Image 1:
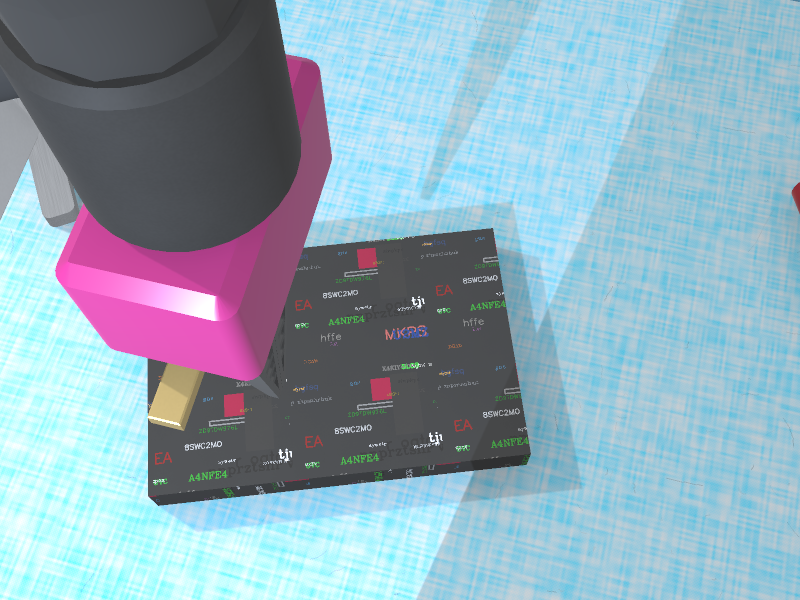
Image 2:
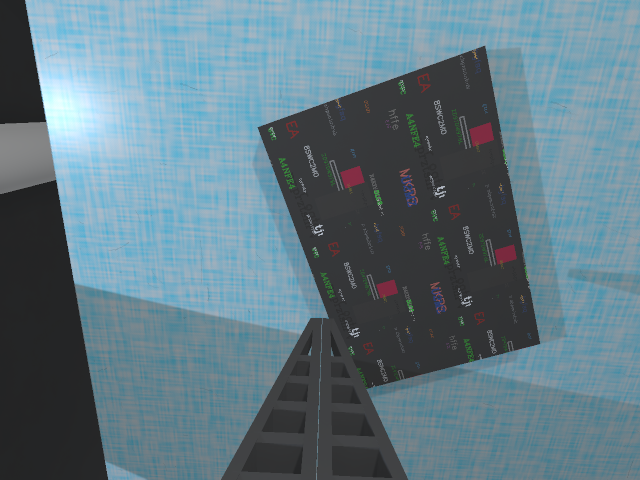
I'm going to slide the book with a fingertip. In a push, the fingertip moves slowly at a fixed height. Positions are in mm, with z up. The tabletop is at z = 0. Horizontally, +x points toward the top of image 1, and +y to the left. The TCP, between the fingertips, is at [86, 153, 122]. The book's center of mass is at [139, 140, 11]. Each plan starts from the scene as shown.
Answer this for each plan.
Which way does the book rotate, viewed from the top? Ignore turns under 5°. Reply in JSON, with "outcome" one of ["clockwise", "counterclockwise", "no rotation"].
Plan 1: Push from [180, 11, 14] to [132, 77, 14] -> {"outcome": "clockwise"}
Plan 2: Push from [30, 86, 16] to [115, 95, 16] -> {"outcome": "counterclockwise"}
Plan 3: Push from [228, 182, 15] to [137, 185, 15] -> {"outcome": "counterclockwise"}
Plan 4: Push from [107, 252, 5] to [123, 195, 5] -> {"outcome": "no rotation"}
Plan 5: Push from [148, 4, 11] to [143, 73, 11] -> {"outcome": "no rotation"}
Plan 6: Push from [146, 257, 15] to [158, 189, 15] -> {"outcome": "clockwise"}
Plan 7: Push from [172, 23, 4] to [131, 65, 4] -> {"outcome": "clockwise"}
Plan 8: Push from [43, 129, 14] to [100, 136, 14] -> {"outcome": "no rotation"}
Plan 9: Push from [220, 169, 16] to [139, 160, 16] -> {"outcome": "counterclockwise"}
